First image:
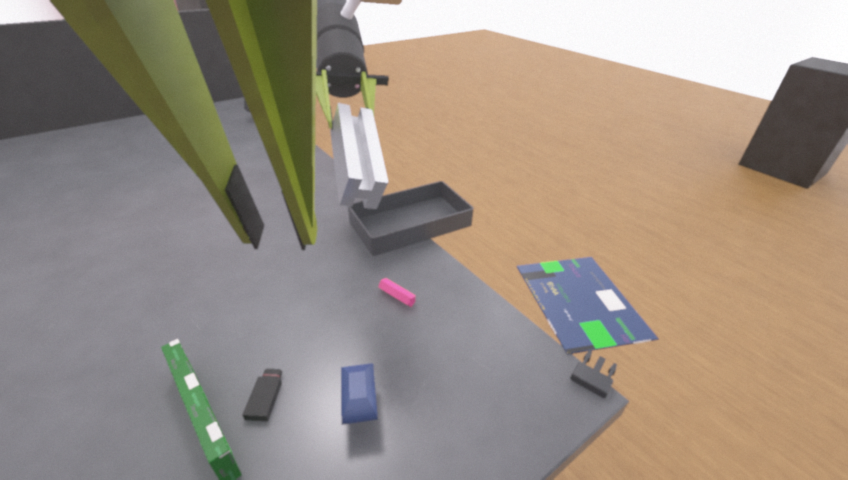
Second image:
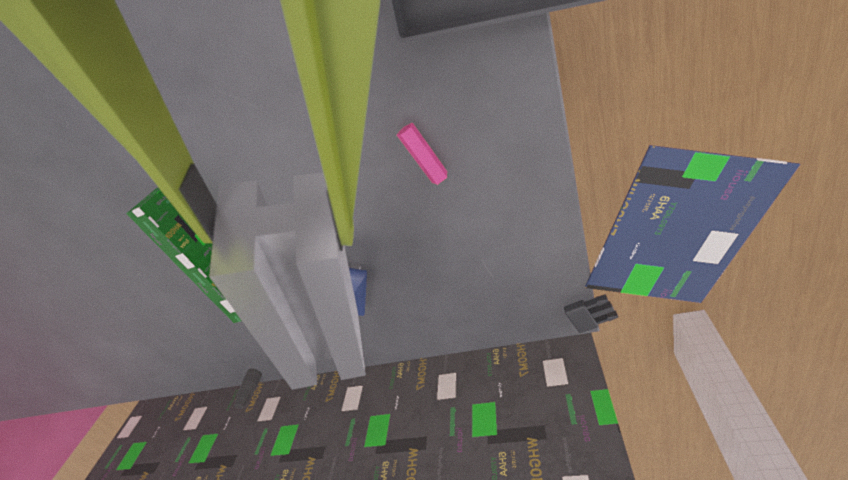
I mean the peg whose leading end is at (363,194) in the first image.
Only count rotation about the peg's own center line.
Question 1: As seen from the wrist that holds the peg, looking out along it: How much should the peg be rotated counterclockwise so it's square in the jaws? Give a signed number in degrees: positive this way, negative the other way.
-12
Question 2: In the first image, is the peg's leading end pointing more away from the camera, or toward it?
toward
